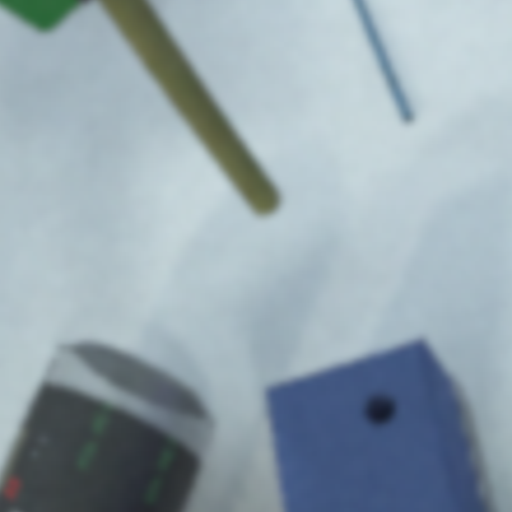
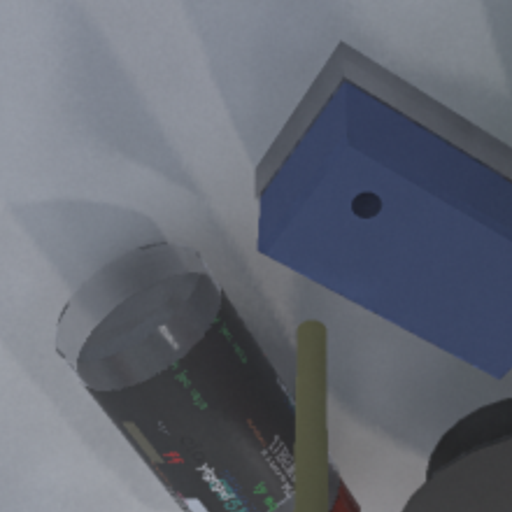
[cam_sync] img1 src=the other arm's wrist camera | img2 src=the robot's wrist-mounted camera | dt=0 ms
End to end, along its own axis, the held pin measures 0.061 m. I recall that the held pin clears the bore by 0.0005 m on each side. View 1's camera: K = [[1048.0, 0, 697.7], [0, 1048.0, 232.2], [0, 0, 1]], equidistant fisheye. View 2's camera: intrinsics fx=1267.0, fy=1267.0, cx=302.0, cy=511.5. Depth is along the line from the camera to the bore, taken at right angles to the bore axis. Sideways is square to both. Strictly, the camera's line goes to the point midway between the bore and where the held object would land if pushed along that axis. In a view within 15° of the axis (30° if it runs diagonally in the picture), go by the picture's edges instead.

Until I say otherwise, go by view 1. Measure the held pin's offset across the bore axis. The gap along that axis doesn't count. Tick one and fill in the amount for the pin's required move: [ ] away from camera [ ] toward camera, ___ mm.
Toward camera, 10 mm
